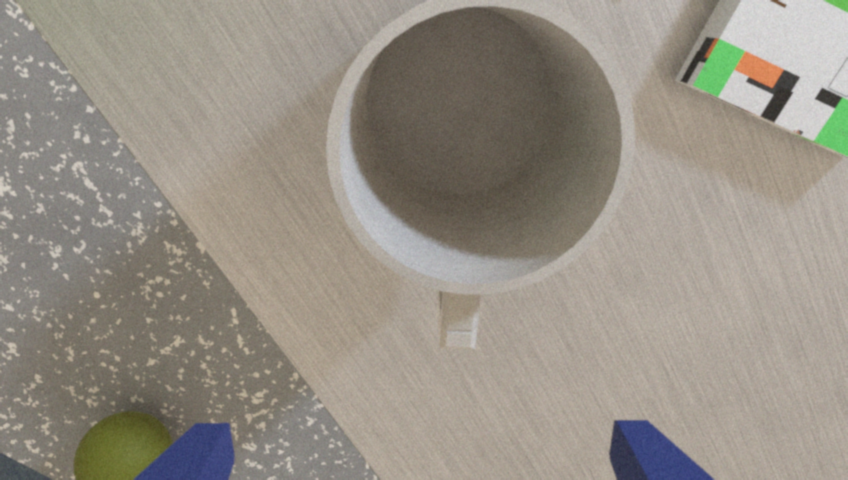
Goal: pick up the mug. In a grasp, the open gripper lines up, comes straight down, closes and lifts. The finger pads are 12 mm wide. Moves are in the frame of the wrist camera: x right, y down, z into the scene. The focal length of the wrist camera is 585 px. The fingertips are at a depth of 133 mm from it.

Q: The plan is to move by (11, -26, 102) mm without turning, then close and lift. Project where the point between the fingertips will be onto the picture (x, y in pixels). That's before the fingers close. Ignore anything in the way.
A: (451, 287)

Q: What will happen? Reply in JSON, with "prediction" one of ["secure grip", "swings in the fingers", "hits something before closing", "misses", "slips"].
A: {"prediction": "secure grip"}

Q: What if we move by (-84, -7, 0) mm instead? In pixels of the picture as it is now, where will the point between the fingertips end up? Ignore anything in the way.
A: (51, 408)
